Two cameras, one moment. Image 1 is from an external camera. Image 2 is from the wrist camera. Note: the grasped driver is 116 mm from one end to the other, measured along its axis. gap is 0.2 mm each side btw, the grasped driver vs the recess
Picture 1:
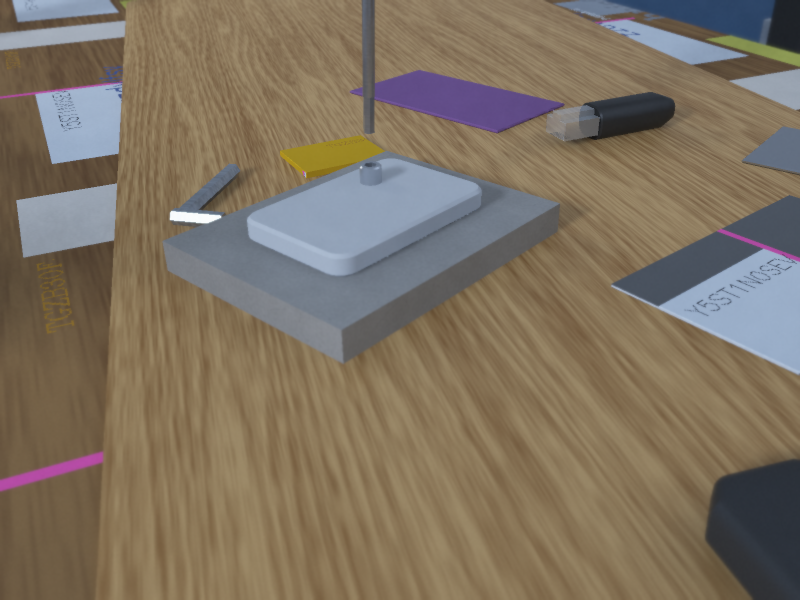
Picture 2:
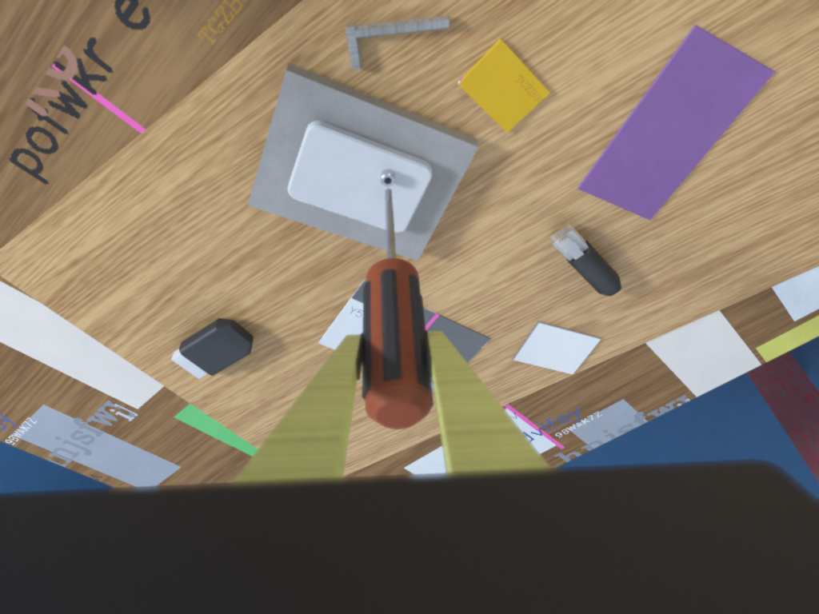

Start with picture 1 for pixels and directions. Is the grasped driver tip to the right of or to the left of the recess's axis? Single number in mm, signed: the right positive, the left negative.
-0.1
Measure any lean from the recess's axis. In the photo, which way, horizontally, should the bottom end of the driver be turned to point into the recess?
Right
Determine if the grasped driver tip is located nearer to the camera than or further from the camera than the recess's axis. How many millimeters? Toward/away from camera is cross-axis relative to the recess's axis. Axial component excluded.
0.1 mm further
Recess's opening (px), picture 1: (370, 164)
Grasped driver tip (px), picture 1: (369, 132)
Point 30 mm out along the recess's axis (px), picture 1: (366, 55)
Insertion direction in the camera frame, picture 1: [0.01, 0.86, 0.51]
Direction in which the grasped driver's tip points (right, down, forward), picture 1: [-0.02, 0.86, 0.51]
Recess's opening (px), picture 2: (388, 180)
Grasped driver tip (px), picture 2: (388, 191)
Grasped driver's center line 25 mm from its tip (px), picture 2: (389, 225)
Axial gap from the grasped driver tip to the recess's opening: 9.3 mm
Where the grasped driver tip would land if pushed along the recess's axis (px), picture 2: (388, 180)
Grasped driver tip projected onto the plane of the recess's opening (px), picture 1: (370, 164)
